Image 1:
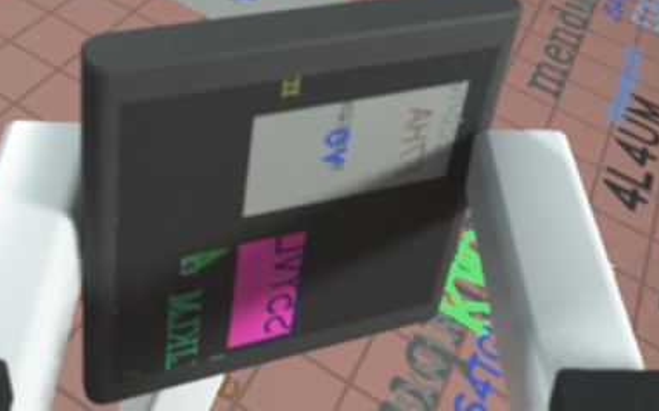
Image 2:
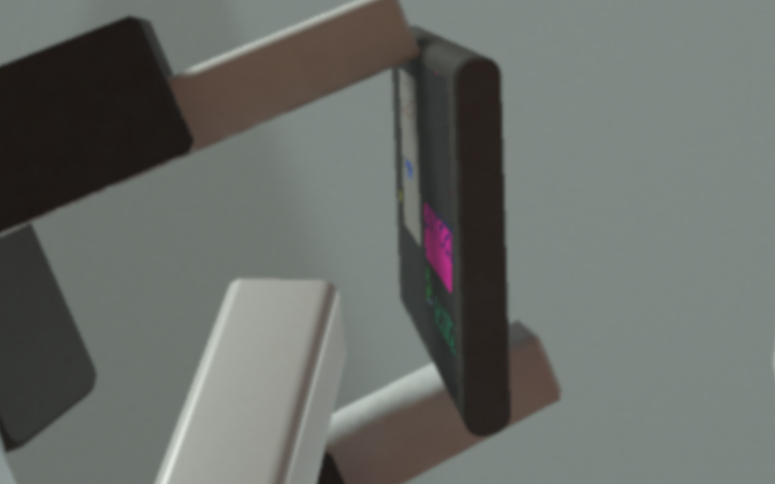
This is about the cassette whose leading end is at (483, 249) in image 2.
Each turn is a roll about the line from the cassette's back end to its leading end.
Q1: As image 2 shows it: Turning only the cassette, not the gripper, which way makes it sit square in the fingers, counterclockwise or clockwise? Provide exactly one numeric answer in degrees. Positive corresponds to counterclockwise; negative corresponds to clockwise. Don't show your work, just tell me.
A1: 20
